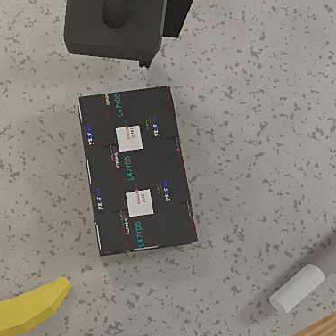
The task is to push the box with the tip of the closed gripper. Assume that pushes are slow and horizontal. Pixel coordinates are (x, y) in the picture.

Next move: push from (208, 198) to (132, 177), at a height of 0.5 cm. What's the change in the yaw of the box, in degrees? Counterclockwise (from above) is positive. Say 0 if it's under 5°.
-15
